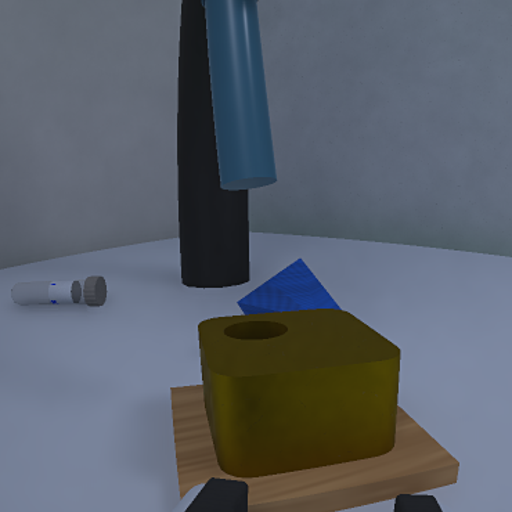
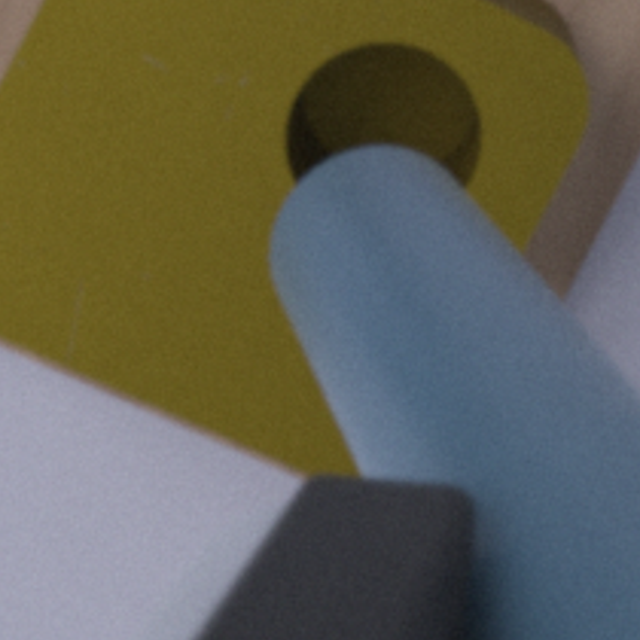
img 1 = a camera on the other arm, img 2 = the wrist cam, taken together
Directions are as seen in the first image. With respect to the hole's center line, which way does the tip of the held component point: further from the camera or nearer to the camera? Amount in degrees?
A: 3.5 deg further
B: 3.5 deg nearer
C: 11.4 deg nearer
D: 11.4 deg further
C

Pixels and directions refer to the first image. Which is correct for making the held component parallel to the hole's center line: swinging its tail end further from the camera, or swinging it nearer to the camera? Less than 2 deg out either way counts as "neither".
Nearer

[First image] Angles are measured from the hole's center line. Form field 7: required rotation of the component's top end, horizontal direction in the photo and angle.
Right, 6.1°
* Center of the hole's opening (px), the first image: (255, 329)
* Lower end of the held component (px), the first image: (249, 183)
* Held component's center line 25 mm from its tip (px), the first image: (240, 101)
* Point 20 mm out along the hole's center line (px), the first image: (253, 262)
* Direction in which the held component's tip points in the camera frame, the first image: [0.13, 0.98, 0.12]
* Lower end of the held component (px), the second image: (373, 246)
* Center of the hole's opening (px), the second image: (384, 138)
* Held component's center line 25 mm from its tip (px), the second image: (443, 351)
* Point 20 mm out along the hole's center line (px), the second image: (376, 185)
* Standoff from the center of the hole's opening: 42.6 mm
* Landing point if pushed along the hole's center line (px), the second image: (391, 132)
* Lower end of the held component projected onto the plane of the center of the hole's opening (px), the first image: (252, 329)

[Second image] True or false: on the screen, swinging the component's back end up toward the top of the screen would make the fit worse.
False

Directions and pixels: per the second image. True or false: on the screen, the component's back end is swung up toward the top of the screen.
False
